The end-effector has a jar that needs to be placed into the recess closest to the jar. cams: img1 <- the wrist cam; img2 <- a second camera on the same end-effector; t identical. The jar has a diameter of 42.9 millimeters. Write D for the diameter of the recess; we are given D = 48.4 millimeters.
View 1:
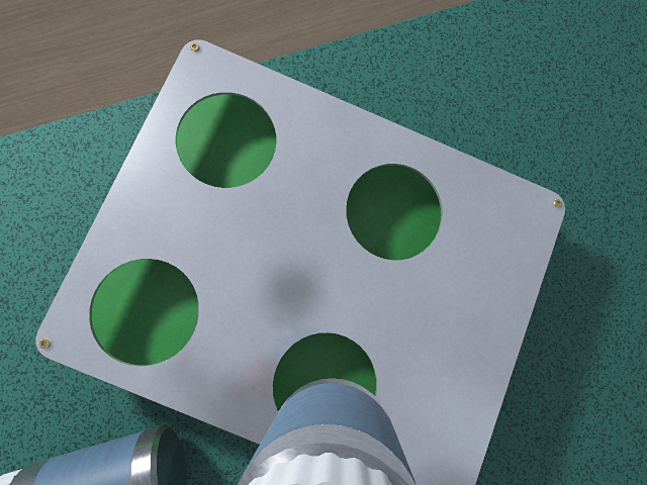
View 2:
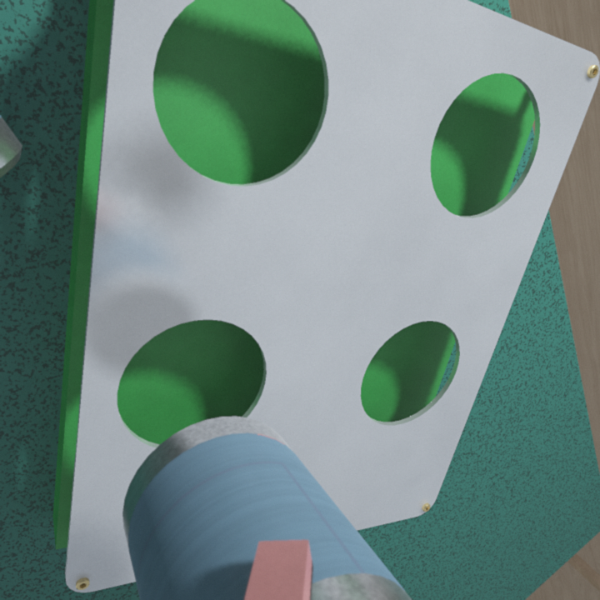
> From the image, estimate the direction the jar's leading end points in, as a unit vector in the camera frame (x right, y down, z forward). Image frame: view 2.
[-0.44, -0.29, 0.85]

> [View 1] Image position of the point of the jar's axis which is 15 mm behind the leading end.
[331, 458]

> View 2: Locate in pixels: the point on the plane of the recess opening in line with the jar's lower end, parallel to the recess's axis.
[170, 395]

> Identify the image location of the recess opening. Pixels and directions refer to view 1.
[325, 386]

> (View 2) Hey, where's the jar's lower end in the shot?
[211, 490]

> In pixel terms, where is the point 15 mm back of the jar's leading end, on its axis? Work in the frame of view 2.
[231, 531]

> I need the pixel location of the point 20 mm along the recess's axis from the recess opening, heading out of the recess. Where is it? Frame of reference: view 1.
[329, 398]

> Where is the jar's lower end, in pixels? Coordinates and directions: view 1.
[332, 440]

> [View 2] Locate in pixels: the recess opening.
[196, 387]

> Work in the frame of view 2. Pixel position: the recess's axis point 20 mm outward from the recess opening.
[215, 425]

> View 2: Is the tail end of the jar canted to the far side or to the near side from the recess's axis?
Near side

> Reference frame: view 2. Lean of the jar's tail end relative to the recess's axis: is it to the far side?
No

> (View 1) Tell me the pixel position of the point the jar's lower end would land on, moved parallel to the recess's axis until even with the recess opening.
[323, 404]
